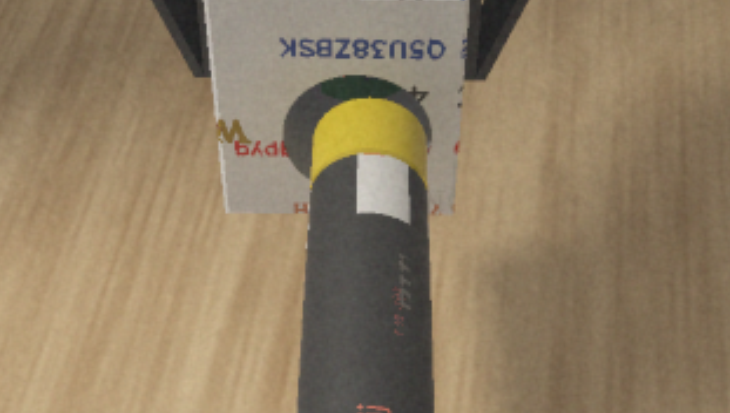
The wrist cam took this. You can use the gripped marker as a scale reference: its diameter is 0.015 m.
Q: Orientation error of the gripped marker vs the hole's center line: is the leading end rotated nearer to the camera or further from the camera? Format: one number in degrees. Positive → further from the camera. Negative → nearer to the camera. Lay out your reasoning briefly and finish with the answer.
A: If it were straight, the gripped marker would be seen about 39° from end-on
It's seen about 38° from end-on
Its rear end leans 39 - 38 = 1° nearer to the camera, so its leading end points further from the camera
Final answer: 1
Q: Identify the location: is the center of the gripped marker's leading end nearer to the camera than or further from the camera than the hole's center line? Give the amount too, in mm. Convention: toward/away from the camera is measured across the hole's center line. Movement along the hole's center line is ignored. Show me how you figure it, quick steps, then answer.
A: Leading end at (369, 139), hole at (357, 137)
Gap along the axis ≈ 0.2 mm
Pushed straight in, it lands at (369, 138)
Its miss has a component of 1.4 px further from the camera
Scale that way ≈ 6.01 px/mm
Offset = 1.4 / 6.01 = 0.2 mm
Final answer: 0.2 mm further
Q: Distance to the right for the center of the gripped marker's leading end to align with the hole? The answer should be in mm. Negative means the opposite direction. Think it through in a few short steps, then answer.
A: Leading end at (369, 139), hole at (357, 137)
Gap along the axis ≈ 0.2 mm
Pushed straight in, it lands at (369, 138)
Its miss has a component of 12.7 px to the right
Scale that way ≈ 7.55 px/mm
Offset = 12.7 / 7.55 = 1.7 mm
Final answer: -1.7
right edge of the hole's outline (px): (431, 138)
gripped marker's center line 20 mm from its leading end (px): (368, 243)
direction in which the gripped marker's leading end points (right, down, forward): [-0.01, -0.75, 0.66]
